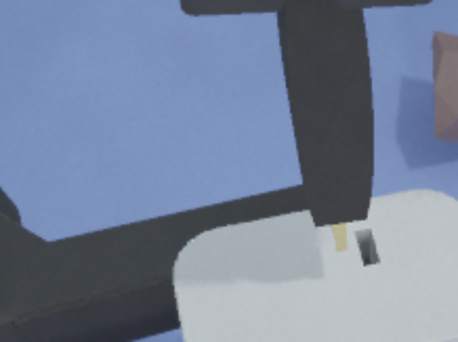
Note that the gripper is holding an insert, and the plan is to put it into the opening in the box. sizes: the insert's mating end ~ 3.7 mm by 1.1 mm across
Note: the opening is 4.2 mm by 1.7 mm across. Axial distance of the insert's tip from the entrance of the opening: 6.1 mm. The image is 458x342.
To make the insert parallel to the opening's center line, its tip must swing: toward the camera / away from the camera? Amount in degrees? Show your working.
Tip at (339, 237)
20 mm back along its center line: (324, 72)
If it were straight, that would be at (336, 100)
The difference has a component of 30.6 px away from the camera
At about 10.17 px/mm, that's 30.6 / 10.17 = 3.0 mm
Its rear end leans asin(3.0 / 20) = 9° that way, so its tip points toward the camera
Final answer: Away, 9°
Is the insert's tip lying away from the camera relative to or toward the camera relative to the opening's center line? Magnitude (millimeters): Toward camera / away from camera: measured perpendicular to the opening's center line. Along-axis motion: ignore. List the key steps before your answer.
Tip at (339, 237), opening at (367, 246)
Gap along the axis ≈ 6.1 mm
Pushed straight in, it lands at (339, 269)
Its miss has a component of 22.8 px toward the camera
Scale that way ≈ 8.62 px/mm
Offset = 22.8 / 8.62 = 2.6 mm
Final answer: Toward, 2.6 mm
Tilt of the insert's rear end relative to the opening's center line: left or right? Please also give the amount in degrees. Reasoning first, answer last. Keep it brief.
Tip at (339, 237)
20 mm back along its center line: (324, 72)
If it were straight, that would be at (336, 100)
The difference has a component of 11.9 px left
At about 12.89 px/mm, that's 11.9 / 12.89 = 0.9 mm
Its rear end leans asin(0.9 / 20) = 3° that way, so its tip points right
Final answer: Left, 3°
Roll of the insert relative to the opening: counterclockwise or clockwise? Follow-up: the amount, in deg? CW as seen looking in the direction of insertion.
Clockwise, 4°
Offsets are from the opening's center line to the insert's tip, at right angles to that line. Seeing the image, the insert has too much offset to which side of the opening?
The left
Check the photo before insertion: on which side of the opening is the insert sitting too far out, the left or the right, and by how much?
The left, 2.7 mm
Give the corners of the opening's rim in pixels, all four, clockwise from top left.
(354, 230), (370, 227), (380, 262), (363, 265)
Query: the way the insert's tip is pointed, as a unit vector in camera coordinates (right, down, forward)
[0.06, 0.57, 0.82]
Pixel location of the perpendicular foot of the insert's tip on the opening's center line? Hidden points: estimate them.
(368, 213)
